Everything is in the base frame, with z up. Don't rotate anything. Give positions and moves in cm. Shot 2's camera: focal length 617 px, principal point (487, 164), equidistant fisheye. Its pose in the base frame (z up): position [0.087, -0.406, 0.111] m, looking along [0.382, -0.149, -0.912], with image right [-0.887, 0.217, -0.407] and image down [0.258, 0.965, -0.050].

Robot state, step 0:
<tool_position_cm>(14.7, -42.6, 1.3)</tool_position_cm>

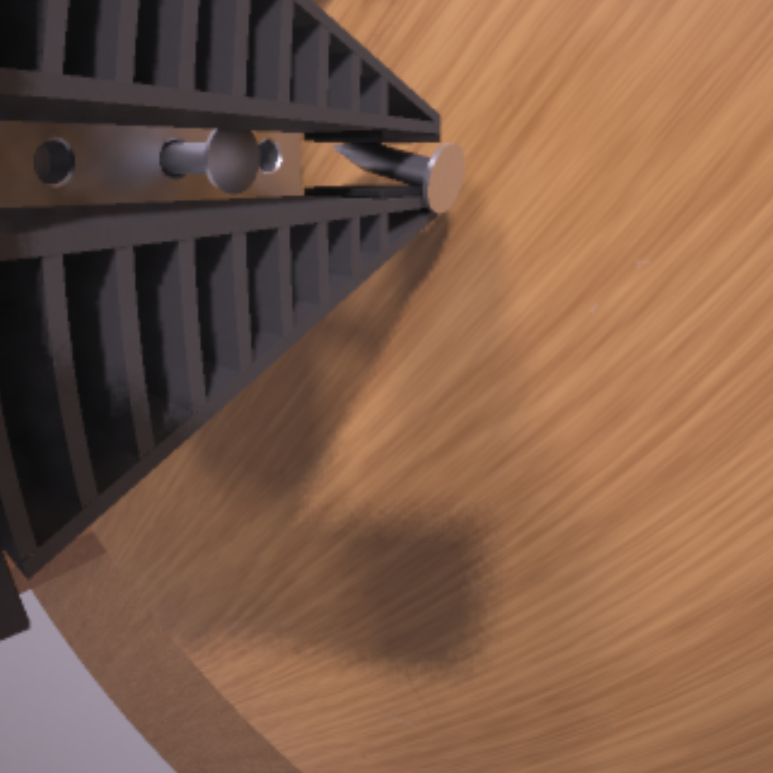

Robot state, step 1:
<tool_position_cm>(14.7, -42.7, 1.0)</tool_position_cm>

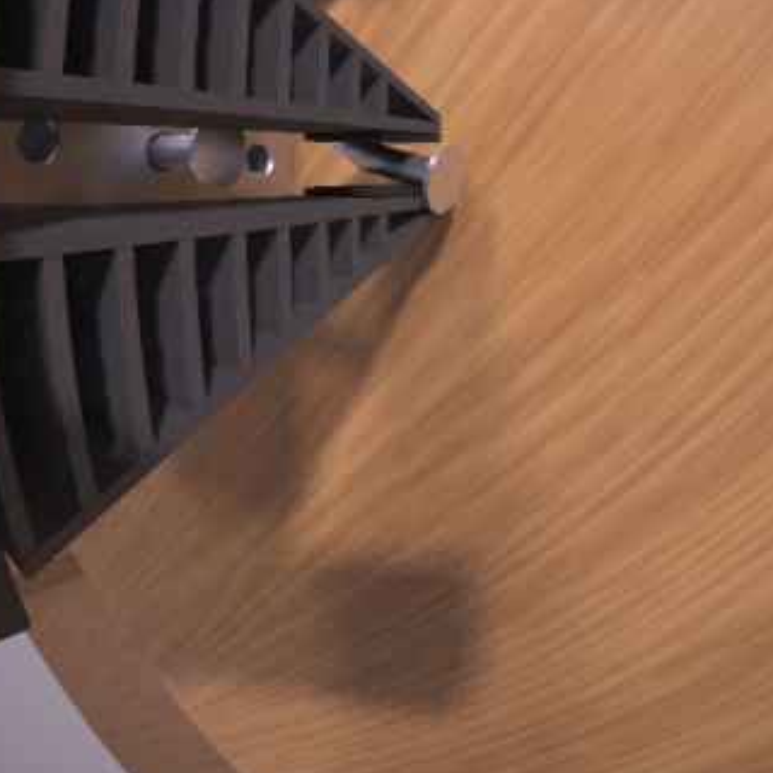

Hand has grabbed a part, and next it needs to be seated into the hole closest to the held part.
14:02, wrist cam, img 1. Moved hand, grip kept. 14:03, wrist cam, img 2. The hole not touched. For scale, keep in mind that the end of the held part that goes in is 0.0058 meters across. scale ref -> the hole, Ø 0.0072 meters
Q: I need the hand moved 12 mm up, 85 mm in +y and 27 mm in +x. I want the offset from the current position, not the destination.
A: (2.7, 8.5, 1.2)
